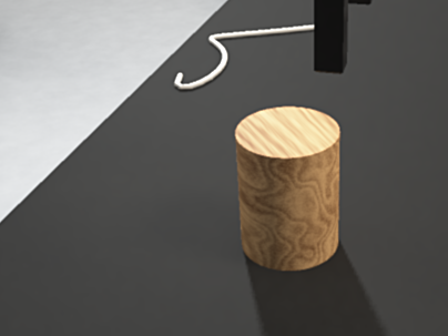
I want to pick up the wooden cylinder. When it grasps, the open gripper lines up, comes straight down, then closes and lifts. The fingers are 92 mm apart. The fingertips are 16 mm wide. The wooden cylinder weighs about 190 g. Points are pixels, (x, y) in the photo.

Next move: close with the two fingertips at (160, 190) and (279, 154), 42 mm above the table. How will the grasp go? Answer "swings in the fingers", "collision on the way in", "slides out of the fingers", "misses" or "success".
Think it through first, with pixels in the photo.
Way in: clear.
Between the pads: nothing. They close 3 mm to the side of it.
Answer: misses
